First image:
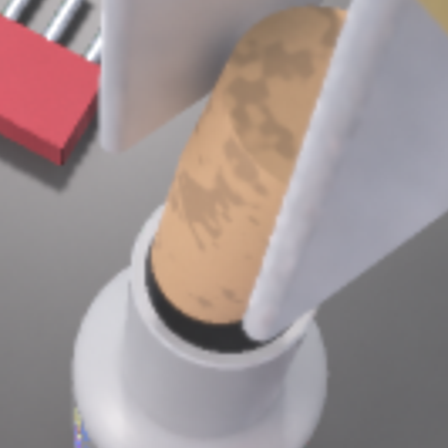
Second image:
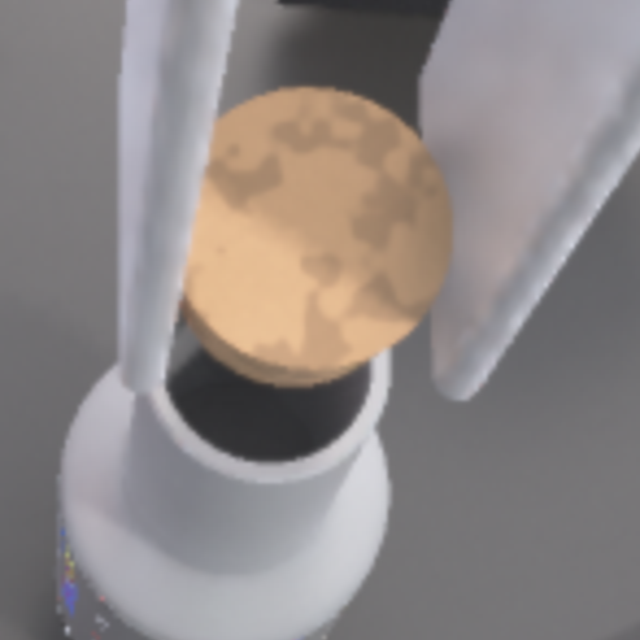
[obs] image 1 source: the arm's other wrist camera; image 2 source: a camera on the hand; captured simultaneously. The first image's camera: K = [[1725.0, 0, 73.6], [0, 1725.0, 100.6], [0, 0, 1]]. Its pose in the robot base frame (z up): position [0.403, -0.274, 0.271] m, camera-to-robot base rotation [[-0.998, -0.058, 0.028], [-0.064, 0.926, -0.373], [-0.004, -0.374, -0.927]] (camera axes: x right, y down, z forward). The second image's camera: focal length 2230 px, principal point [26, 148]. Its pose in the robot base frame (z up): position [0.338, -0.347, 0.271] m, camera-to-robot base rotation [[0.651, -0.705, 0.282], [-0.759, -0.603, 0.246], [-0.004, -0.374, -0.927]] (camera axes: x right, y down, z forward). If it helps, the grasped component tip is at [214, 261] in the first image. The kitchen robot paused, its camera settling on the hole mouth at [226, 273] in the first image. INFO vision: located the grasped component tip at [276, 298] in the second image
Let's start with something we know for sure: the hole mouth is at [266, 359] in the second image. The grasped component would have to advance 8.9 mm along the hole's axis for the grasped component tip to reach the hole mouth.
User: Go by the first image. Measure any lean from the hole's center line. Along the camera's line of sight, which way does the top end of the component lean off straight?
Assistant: Away from the camera

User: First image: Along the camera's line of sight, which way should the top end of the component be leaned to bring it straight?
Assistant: Toward the camera

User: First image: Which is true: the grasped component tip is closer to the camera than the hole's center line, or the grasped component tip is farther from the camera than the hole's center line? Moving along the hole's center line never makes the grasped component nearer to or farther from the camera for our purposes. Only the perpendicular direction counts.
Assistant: closer

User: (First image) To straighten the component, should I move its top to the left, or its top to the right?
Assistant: Top to the left

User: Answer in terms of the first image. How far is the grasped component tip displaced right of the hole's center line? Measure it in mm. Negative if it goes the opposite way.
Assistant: -1.5

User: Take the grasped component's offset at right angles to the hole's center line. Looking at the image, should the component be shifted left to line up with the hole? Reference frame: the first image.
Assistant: No
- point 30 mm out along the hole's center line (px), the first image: [252, 179]
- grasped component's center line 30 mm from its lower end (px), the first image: [302, 138]
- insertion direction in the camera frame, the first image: [0.00, 0.37, 0.93]
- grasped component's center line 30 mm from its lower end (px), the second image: [302, 243]
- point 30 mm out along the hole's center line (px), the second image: [307, 237]
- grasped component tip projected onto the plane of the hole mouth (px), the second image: [266, 331]
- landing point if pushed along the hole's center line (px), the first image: [208, 285]
